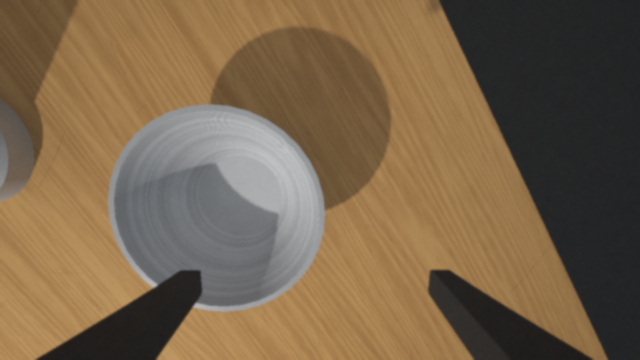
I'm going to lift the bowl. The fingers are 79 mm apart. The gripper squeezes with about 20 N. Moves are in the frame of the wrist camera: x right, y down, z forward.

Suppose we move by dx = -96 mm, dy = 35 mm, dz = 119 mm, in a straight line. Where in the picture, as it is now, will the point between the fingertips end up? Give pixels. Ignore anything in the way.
[201, 265]

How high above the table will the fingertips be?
8 mm

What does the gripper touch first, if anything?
The bowl
